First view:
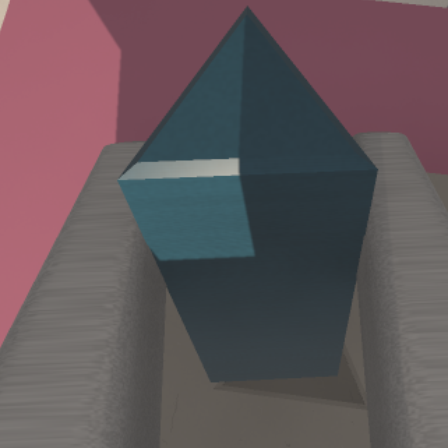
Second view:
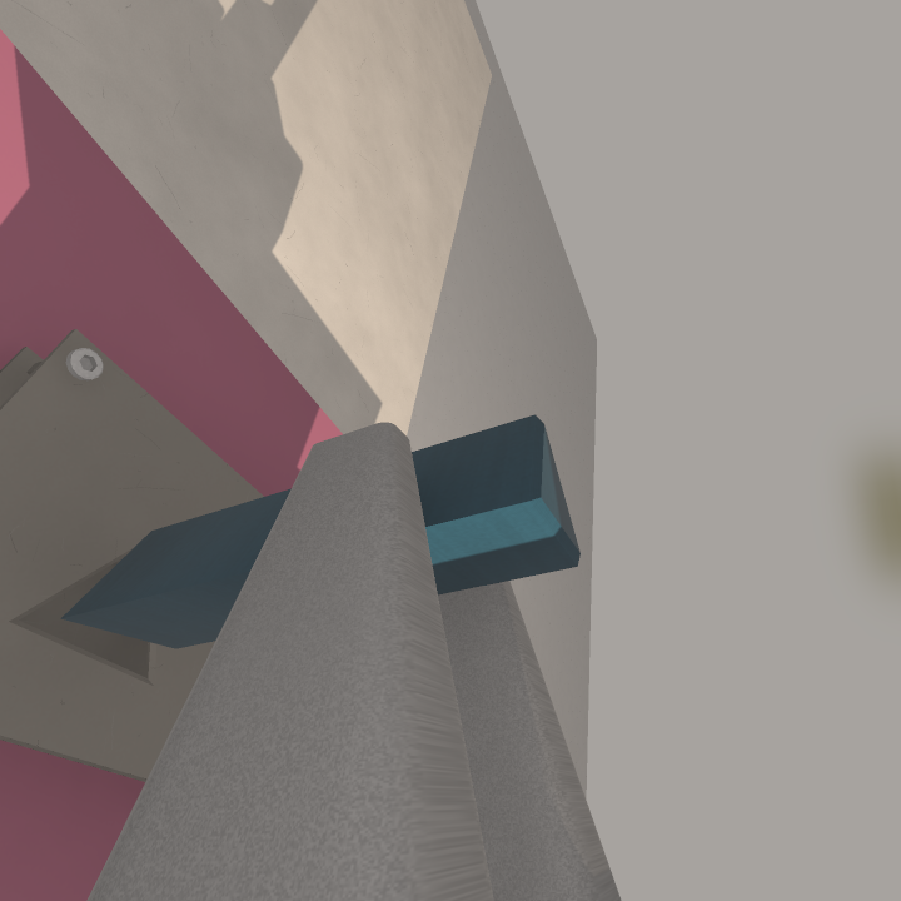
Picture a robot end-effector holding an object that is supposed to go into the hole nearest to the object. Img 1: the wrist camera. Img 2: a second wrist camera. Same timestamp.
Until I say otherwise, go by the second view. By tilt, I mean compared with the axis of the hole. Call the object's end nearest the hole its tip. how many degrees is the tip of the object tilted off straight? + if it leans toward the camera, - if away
+4°
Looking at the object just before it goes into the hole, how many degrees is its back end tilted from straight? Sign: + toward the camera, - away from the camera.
-4°
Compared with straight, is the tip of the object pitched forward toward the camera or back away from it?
The tip is pitched forward toward the camera.
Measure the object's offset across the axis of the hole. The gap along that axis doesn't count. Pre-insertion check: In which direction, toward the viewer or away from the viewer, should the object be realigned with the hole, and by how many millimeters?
Away from the viewer, 5 mm
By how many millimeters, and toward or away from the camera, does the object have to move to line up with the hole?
5 mm away from the camera.
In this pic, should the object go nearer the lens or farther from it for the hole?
Farther
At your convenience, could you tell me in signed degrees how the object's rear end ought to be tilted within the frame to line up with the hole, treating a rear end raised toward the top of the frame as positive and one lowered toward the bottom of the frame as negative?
-10°
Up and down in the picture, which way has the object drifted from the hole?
Up
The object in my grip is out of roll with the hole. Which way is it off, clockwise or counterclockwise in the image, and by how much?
Counterclockwise, by 10°.
